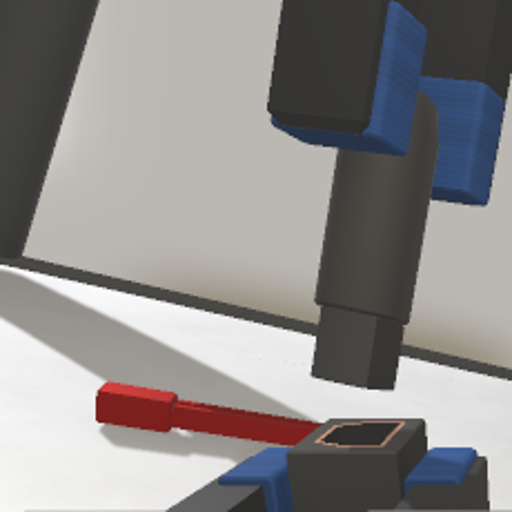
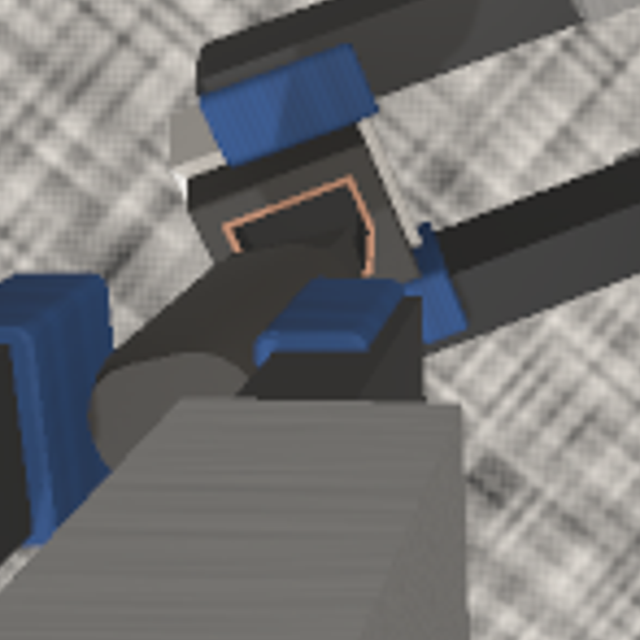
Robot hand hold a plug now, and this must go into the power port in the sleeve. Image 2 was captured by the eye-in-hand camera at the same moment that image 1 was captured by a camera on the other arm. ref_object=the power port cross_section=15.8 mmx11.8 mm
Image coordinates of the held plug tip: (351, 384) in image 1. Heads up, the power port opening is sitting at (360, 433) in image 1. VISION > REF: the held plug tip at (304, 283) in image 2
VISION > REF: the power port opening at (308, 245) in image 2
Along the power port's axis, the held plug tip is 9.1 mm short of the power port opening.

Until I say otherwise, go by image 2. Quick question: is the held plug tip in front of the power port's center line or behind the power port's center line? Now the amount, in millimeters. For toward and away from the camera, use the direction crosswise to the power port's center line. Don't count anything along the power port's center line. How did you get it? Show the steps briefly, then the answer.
Image 2: tip at (304, 283), power port at (308, 245)
Image 1: tip at (351, 384), power port at (360, 433)
Let g be the gap along the axis, d the offset away from image 2's camera, and s the offset to the right in image 2
s ≈ -1.4 mm
In image 2 it looks 4.5 mm out along the axis: 0.34 g + 0.94 d + 0.01 s = 4.5
In image 1 it looks 9.3 mm out along the axis: 0.97 g + 0.13 d - 0.22 s = 9.3
Solving: g = 9.1 mm, d = 1.5 mm
Final answer: 1.5 mm behind
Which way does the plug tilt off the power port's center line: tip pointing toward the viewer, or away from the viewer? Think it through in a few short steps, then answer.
Tip at (304, 283)
30 mm back along its center line: (240, 353)
If it were straight, that would be at (323, 381)
The difference has a component of 36.8 px toward the viewer
At about 8.45 px/mm, that's 36.8 / 8.45 = 4.4 mm
Its rear end leans asin(4.4 / 30) = 8° that way, so its tip points away from the viewer
Final answer: Away
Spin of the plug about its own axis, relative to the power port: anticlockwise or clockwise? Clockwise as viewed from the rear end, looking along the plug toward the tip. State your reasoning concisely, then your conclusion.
Across its tip, its midline runs from (290, 239) to (317, 325)
Matched to the power port, that would run from (286, 240) to (321, 324)
So it's rolled about 5° clockwise
Final answer: Clockwise
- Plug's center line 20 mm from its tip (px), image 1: (368, 277)
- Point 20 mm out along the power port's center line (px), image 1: (348, 327)
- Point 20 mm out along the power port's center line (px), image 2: (320, 302)
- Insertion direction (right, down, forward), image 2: [-0.29, -0.43, 0.85]
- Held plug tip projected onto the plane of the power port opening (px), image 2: (299, 257)
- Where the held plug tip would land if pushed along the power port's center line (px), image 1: (356, 431)
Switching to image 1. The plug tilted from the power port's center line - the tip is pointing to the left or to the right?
Left
